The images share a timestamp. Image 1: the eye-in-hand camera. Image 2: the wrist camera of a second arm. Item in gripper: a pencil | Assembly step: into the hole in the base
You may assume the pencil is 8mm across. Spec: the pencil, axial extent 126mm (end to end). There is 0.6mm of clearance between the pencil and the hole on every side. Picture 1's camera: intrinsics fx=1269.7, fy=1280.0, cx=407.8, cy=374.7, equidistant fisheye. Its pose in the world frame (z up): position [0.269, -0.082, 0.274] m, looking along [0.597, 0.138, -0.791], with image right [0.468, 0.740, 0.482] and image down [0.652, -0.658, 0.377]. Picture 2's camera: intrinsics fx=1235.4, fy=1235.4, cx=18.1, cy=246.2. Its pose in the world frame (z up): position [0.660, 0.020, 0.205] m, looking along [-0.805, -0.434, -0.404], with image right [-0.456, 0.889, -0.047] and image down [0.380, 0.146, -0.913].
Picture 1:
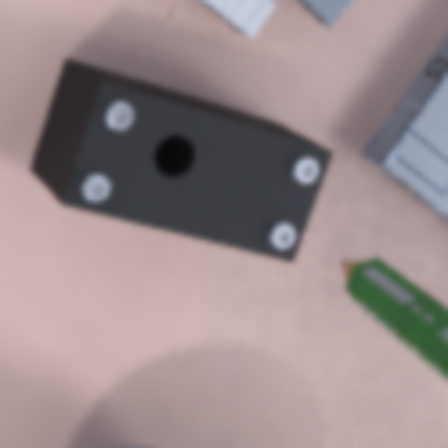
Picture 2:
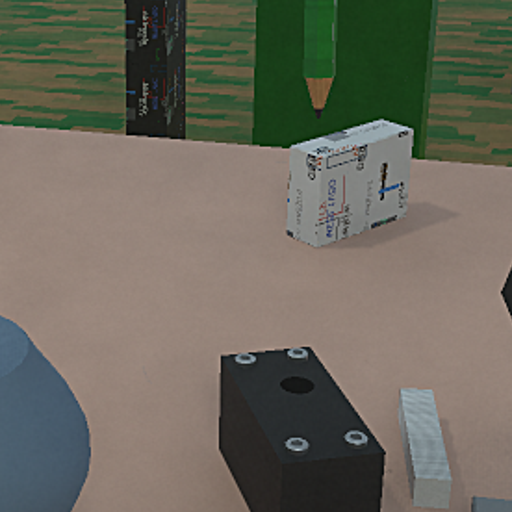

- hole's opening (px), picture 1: [174, 156]
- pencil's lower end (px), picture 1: [344, 263]
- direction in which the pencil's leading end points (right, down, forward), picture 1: [-0.40, -0.35, 0.85]
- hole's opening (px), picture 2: [297, 385]
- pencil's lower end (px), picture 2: [318, 118]
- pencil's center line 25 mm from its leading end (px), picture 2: [320, 15]
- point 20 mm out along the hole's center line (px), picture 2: [300, 319]
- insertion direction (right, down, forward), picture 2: [0.05, 0.91, 0.40]
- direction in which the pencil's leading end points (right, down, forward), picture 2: [0.05, 0.95, 0.30]
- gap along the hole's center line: 76.1 mm
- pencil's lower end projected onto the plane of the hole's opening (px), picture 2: [304, 386]
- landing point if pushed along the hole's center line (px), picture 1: [182, 150]

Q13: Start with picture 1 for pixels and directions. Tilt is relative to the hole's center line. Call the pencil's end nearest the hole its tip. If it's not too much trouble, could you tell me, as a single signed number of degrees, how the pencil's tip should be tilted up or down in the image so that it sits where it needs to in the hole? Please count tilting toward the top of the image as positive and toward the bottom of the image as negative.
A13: +3°

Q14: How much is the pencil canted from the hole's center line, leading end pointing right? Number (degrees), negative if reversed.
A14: 5

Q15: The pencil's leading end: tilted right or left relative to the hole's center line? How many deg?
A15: right, 5 deg

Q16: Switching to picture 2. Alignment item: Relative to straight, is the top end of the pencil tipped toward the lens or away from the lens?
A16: The top end is tipped 6° away from the lens.
